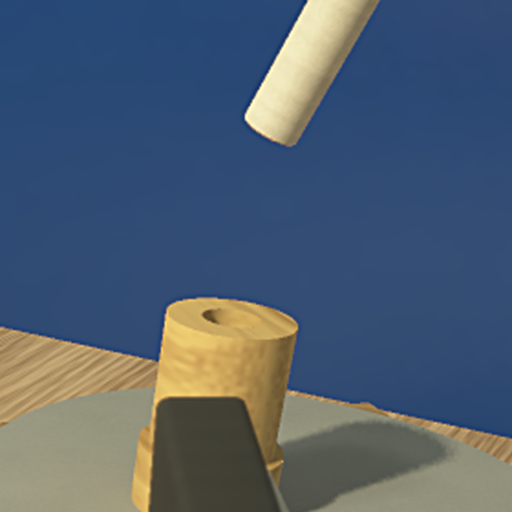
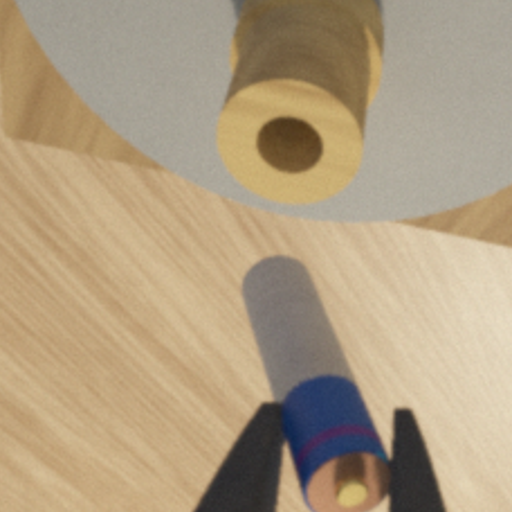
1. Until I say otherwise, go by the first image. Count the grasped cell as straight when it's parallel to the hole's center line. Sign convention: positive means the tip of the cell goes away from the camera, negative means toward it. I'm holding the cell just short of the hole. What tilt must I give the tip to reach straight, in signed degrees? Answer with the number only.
-6
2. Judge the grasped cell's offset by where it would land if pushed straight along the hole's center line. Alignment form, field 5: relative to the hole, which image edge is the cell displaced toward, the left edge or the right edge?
Right edge
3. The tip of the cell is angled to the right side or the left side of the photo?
It is angled to the left side.
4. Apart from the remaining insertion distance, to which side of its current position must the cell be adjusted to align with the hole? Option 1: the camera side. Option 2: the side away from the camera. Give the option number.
2
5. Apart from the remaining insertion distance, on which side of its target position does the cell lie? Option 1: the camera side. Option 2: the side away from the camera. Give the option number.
1
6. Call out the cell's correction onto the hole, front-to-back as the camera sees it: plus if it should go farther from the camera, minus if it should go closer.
+2 mm
